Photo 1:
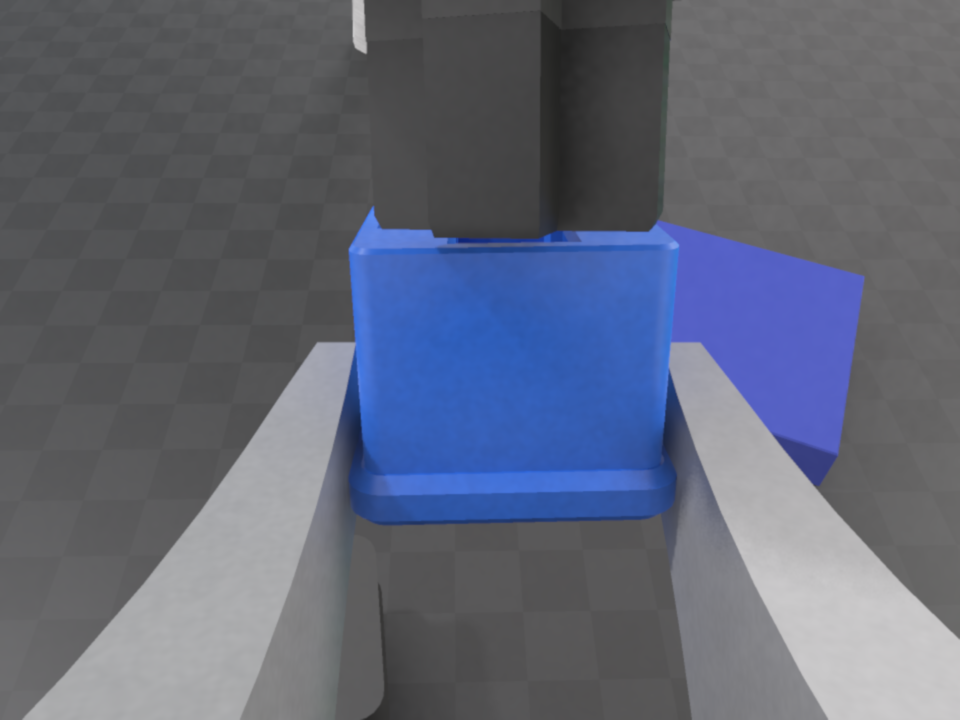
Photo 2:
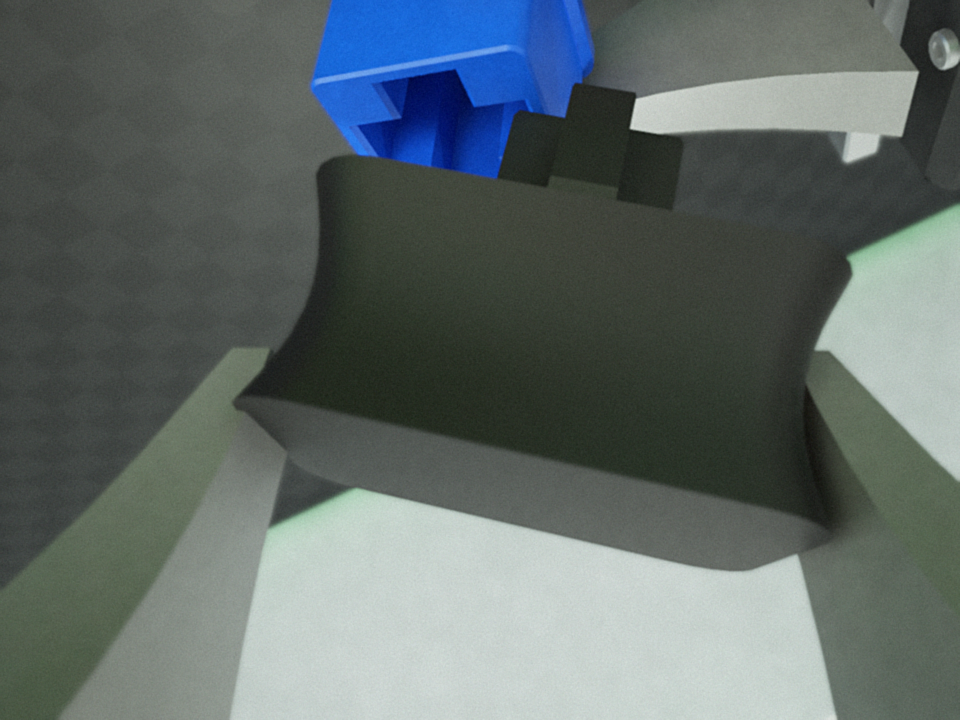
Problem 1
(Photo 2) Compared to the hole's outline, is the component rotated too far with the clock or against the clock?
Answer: with

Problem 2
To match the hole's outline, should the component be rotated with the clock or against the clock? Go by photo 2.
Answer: against

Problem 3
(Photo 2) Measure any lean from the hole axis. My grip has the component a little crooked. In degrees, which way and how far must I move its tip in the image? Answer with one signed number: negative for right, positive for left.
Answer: 7°

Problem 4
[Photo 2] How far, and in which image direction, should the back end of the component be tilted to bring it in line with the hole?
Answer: 7° to the right

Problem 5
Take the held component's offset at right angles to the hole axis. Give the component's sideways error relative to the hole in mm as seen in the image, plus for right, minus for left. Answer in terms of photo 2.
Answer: +17.5 mm

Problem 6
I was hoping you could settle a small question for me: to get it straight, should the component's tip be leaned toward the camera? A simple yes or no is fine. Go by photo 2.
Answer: No

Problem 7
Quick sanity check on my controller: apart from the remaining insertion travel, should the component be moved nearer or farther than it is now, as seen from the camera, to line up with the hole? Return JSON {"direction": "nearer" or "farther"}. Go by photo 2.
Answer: {"direction": "farther"}
